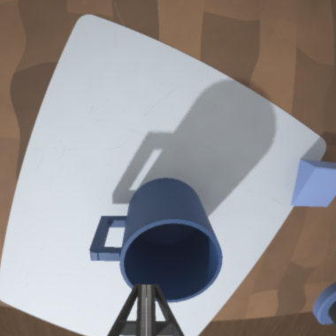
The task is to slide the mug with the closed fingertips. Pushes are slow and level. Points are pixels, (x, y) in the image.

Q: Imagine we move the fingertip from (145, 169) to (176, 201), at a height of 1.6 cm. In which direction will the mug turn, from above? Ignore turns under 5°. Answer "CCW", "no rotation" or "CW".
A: CW
